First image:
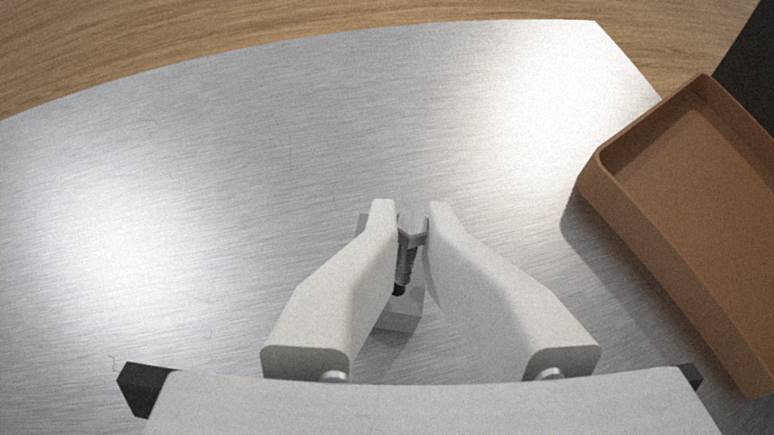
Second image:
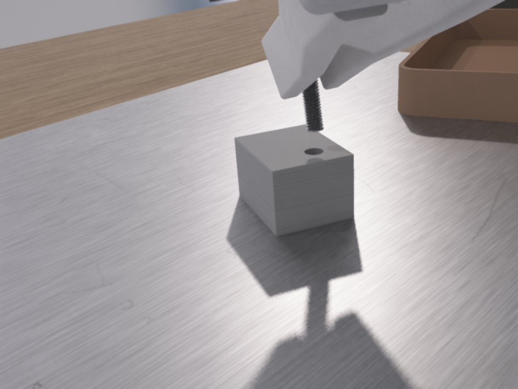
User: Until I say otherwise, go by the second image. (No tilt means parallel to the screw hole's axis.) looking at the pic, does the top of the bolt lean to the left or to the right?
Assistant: left
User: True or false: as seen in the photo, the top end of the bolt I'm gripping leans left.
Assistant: True
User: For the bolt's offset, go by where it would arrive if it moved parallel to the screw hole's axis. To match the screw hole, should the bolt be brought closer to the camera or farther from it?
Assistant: Closer
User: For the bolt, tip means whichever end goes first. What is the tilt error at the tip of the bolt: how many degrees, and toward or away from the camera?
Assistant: 7° toward the camera
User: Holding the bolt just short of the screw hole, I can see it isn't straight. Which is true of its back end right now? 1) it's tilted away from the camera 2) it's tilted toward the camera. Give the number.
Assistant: 1
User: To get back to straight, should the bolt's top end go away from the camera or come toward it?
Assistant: Toward
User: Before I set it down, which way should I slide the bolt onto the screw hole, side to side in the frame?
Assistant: Left
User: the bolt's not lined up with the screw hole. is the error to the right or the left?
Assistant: to the right
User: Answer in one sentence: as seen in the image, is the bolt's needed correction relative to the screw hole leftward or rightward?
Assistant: Its needed correction is leftward.
